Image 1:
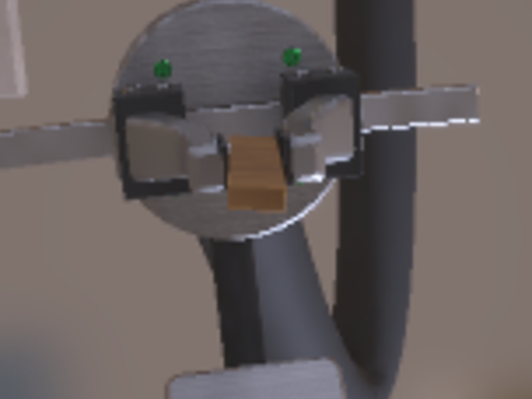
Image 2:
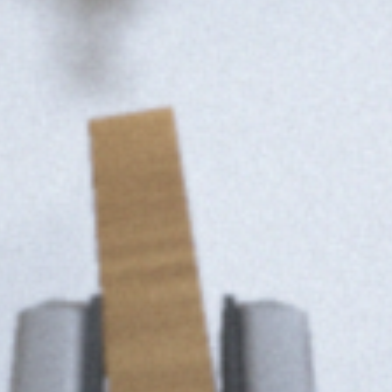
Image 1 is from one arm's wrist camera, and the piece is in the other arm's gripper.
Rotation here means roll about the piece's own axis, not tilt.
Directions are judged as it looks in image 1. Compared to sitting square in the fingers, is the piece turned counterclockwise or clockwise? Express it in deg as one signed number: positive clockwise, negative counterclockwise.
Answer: 7
